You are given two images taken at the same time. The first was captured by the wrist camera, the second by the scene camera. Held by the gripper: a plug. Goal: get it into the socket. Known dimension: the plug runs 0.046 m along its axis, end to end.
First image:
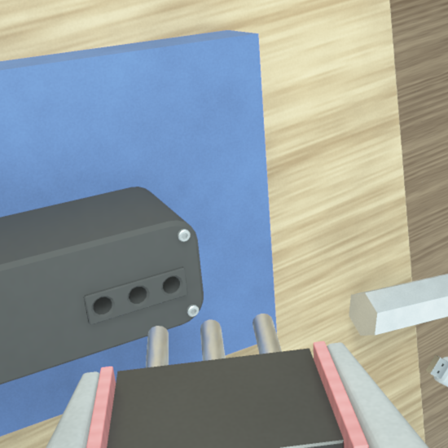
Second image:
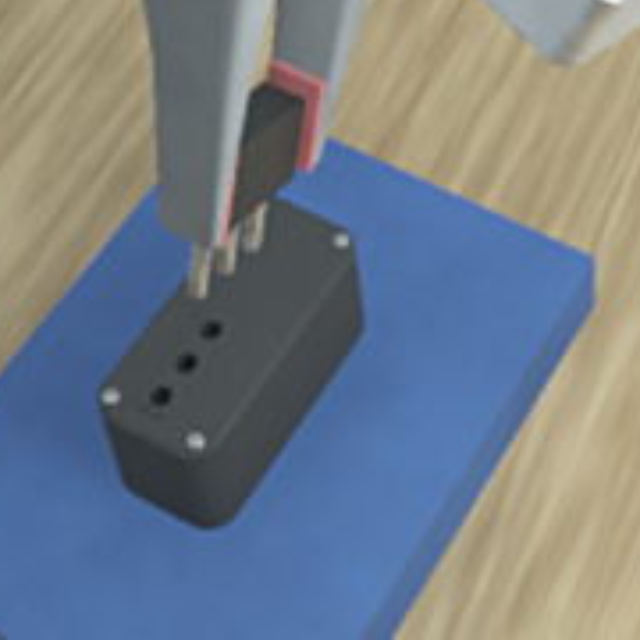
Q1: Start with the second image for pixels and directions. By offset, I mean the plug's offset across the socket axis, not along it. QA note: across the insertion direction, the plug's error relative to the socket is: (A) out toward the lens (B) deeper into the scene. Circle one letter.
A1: A

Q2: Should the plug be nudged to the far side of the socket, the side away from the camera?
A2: Yes

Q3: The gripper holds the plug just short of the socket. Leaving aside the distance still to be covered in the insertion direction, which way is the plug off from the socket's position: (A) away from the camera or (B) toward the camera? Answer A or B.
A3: B

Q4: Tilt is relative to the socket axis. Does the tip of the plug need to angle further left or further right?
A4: Further right

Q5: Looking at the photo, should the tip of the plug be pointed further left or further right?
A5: It should be pointed further right.

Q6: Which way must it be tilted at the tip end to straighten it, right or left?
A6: right

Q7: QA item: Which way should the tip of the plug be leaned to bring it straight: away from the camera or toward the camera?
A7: The tip should be leaned 14° away from the camera.

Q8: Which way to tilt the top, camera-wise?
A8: Toward the camera.

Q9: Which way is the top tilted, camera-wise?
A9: Away from the camera.

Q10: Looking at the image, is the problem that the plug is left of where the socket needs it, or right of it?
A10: It's right of it.

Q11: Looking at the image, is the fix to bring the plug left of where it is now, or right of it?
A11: The fix is to bring it left.

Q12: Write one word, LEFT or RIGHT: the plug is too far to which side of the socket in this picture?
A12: RIGHT
